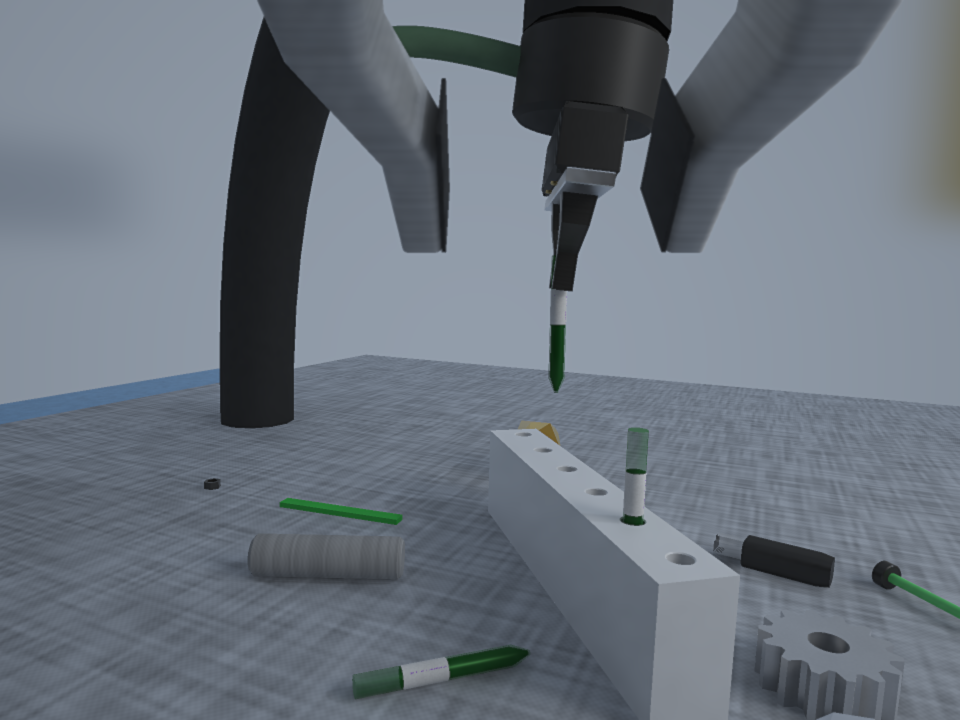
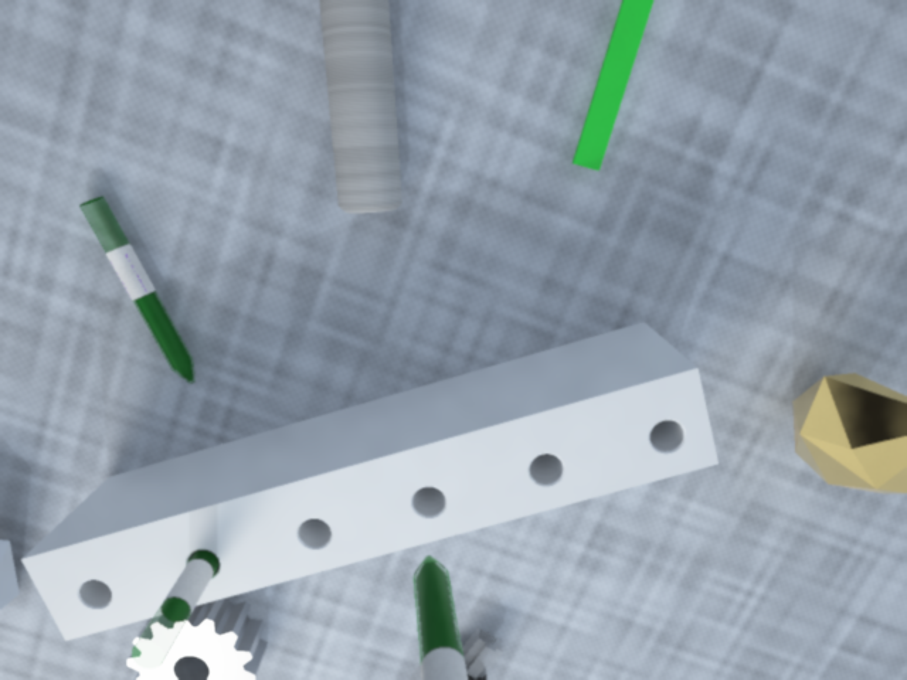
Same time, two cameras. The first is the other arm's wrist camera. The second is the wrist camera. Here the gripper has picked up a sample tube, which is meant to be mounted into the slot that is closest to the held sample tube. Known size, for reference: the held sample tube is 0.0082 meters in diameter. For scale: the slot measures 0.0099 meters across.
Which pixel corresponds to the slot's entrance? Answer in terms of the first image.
(566, 468)
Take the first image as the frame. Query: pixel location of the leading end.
(556, 392)
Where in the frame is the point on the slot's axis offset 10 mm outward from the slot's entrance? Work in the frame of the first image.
(567, 449)
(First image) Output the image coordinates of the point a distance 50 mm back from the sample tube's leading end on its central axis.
(558, 294)
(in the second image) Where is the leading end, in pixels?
(428, 559)
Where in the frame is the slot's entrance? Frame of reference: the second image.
(429, 502)
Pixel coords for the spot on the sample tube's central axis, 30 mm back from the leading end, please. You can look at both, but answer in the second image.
(440, 649)
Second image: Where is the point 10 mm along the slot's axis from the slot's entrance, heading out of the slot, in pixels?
(427, 520)
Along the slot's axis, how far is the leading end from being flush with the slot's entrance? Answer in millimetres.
39.2 mm
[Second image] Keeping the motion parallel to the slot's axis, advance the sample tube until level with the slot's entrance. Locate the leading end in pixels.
(433, 480)
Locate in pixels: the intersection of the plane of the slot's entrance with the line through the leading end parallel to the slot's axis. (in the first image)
(552, 467)
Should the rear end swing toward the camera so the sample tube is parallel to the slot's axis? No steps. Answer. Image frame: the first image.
yes
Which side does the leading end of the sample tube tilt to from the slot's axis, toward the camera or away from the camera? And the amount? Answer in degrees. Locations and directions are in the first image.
toward, 6°
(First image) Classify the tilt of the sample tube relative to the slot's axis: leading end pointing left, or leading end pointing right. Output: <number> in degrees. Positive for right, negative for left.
1
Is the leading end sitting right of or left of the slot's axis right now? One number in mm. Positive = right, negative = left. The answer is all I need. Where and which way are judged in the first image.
-7.1
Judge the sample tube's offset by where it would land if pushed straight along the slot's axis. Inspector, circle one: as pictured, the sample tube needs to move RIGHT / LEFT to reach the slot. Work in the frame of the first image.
Right
